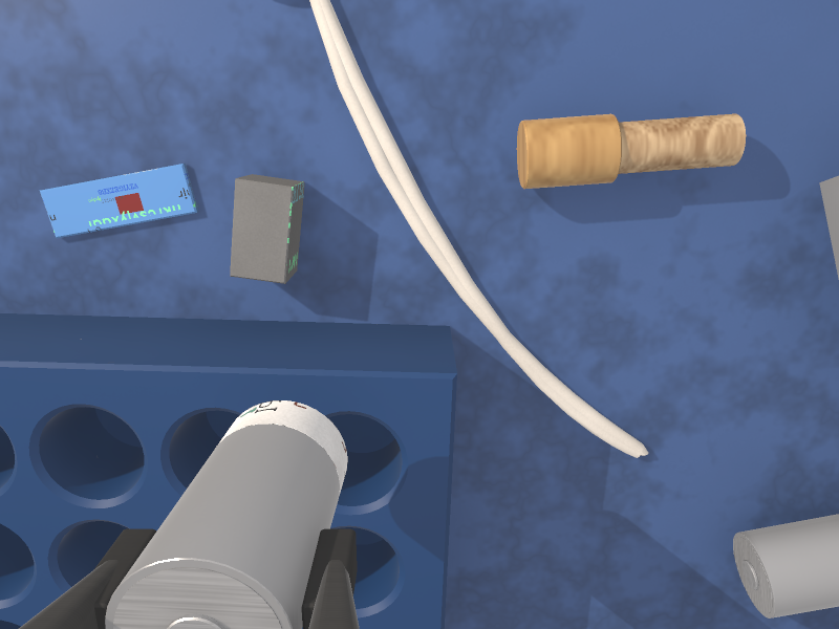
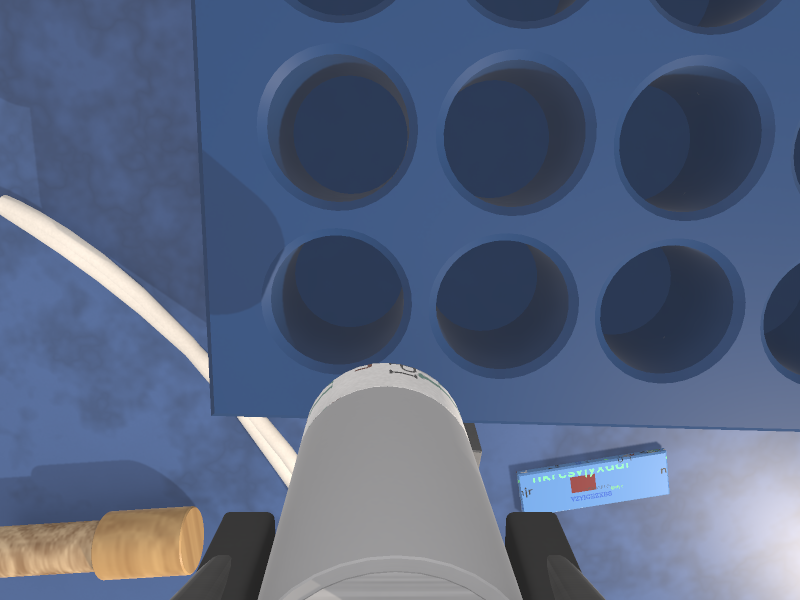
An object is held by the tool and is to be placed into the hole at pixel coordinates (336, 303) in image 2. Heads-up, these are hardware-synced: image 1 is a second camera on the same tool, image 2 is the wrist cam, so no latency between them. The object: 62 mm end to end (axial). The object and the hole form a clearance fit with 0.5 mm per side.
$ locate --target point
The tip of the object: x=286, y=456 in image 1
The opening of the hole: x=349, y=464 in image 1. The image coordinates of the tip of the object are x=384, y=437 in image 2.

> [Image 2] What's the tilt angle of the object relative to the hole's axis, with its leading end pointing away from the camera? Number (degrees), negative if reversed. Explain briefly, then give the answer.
Leading end at x=384, y=437
30 mm back along its center line: x=386, y=522
If it were straight, that would be at x=379, y=524
The difference has a component of 3.2 px towards the camera
At about 5.59 px/mm, that's 3.2 / 5.59 = 0.6 mm
Its rear end leans asin(0.6 / 30) = 1° that way, so its leading end points away from the camera
Final answer: +1

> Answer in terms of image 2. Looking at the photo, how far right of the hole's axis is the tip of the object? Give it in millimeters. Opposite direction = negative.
+16.8

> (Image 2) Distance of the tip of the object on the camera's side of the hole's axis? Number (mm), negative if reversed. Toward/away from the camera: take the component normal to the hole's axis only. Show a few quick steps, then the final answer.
Image 2: leading end at x=384, y=437, hole at x=336, y=303
Image 1: leading end at x=286, y=456, hole at x=349, y=464
Let g be the gap along the axis, d the offset away from image 2's camera, and s the offset to the right in image 2
s ≈ 16.8 mm
In image 2 it looks 21.6 mm out along the axis: 0.26 g + 0.94 d - 0.21 s = 21.6
In image 1 it looks 1.0 mm out along the axis: 0.51 g - 0.86 d + 0.01 s = 1.0
Solving: g = 31.9 mm, d = 17.9 mm
Final answer: -17.9
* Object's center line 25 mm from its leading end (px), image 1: x=259, y=512
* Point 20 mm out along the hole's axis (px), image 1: x=342, y=499
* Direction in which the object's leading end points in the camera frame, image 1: [0.04, -0.30, 0.95]
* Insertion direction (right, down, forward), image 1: [0.00, -0.29, 0.96]
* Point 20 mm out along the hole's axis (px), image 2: x=327, y=325
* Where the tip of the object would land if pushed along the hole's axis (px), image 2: x=387, y=381
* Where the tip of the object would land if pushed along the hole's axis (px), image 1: x=307, y=405
